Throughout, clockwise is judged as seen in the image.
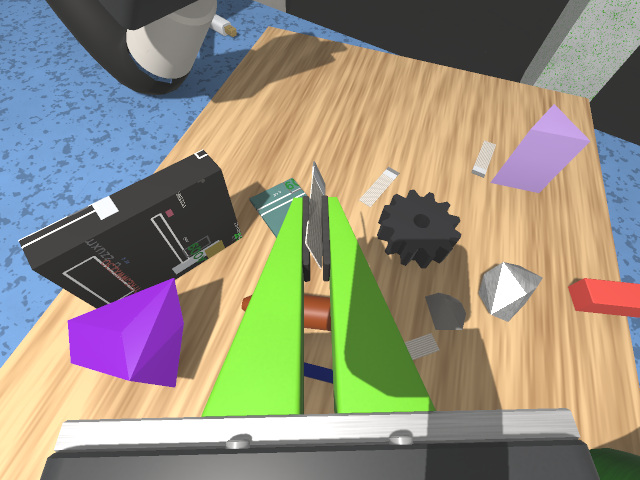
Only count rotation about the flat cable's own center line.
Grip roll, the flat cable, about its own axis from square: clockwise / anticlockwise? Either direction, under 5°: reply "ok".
Anticlockwise

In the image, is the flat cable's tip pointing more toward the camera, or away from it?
Away
